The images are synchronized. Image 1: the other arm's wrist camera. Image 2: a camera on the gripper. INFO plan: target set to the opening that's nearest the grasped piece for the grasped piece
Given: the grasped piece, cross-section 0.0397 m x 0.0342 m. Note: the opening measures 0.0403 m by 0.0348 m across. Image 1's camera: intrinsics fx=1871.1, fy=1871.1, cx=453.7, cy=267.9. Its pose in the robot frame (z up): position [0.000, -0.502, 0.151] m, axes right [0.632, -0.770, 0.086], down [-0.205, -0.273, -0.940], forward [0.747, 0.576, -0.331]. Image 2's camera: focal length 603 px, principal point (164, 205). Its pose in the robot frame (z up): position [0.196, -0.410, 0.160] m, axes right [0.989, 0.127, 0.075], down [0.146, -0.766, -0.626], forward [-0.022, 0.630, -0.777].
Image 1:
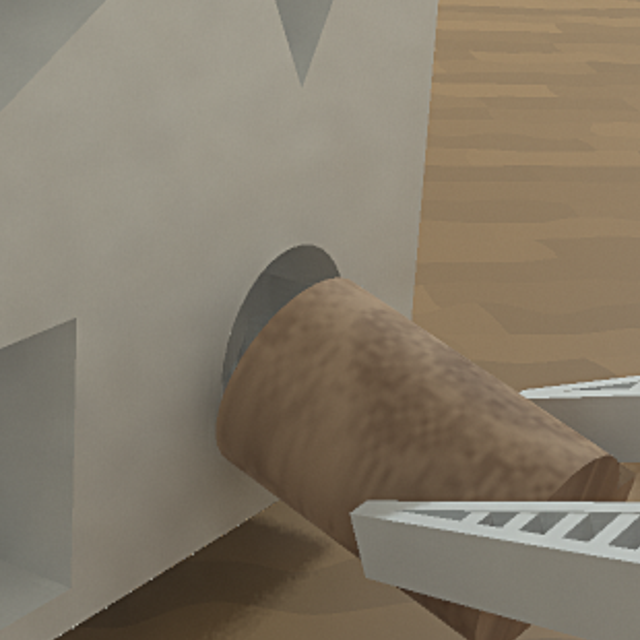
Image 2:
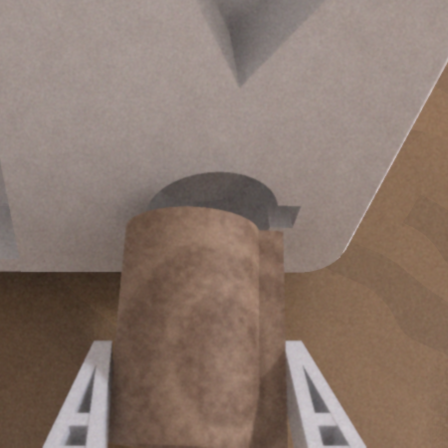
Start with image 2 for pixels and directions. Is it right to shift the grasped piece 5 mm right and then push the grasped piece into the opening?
Not yet. Swing the grasped piece's rear end 7° right and 15° closer to the camera, pivoting on its leading end. Twist it 4° clockwise, as seen from its rear end. Then make that move, and slide it straight in.
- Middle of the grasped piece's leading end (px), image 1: (292, 371)
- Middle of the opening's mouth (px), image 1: (285, 349)
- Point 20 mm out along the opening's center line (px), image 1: (391, 382)
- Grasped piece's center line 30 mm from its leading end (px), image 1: (438, 475)
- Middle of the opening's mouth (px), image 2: (211, 216)
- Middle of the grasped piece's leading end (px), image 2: (191, 233)
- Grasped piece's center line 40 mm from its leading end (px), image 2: (185, 395)
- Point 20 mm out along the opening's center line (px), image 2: (218, 281)
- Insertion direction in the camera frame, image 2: [-0.04, -0.78, 0.62]
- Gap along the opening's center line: 5 mm
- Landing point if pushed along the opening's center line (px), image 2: (190, 217)
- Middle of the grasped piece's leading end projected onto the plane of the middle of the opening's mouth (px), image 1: (266, 363)
